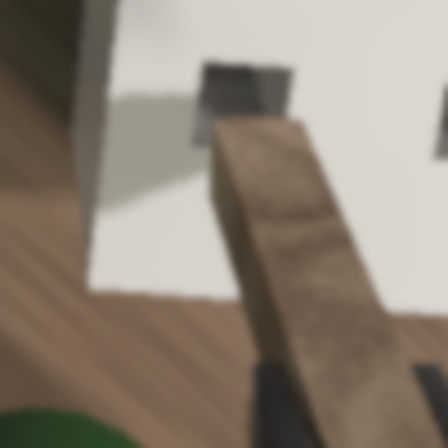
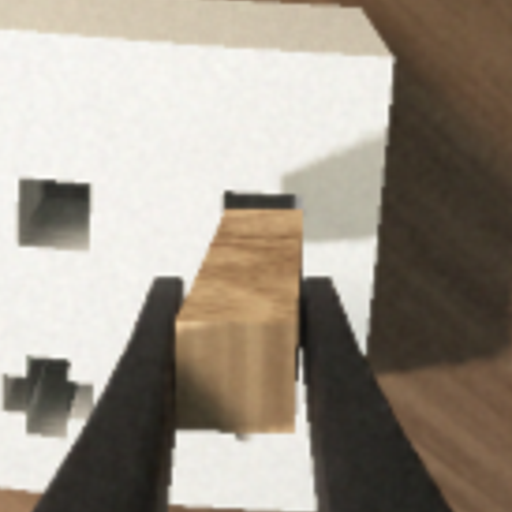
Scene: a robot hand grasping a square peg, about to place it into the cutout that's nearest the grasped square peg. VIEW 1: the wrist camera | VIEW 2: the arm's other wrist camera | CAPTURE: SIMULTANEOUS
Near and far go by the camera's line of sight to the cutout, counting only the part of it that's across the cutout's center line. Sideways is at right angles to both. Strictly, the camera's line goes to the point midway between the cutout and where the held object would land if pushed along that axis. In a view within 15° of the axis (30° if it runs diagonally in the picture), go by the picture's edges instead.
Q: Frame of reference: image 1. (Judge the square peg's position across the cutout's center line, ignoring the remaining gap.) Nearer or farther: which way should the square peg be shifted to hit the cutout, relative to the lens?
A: Nearer
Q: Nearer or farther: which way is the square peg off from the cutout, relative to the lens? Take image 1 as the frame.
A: Farther
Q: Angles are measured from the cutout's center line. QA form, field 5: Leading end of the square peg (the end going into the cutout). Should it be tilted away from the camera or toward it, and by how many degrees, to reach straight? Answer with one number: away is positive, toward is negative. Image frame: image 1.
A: 9°
